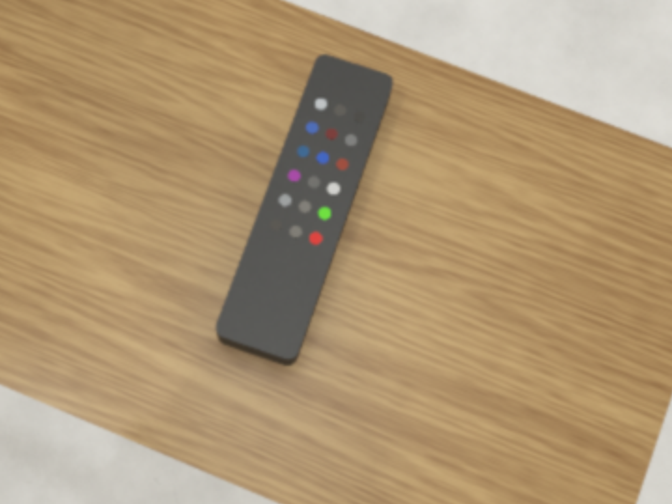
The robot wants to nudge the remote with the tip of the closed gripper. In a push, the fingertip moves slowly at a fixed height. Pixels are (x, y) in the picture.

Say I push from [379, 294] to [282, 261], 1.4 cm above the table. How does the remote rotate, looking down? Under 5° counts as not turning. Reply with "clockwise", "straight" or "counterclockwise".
clockwise
